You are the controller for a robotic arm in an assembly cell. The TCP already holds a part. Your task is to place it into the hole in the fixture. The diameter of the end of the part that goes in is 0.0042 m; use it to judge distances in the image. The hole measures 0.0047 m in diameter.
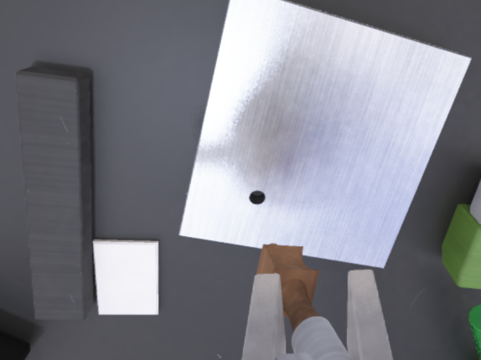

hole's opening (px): [257, 197]
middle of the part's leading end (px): [271, 250]
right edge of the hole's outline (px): [265, 197]
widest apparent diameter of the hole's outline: 16 px
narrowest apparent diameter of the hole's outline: 14 px
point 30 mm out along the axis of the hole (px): [252, 270]
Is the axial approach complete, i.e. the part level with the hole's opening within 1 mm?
no
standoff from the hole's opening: 18 mm
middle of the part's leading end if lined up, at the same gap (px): [254, 234]
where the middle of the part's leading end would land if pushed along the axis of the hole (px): [271, 211]
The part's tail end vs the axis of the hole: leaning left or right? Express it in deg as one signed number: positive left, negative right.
-12
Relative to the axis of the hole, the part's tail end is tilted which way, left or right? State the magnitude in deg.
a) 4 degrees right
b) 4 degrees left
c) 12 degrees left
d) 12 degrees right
d
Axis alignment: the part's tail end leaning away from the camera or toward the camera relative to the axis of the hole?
toward
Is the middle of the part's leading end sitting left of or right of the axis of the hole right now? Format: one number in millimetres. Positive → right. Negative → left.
4
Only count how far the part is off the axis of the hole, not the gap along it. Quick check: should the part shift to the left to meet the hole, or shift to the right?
It should shift to the left.
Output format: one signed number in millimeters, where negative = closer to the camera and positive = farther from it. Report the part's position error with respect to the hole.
5
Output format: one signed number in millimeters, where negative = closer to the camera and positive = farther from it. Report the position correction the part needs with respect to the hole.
-5
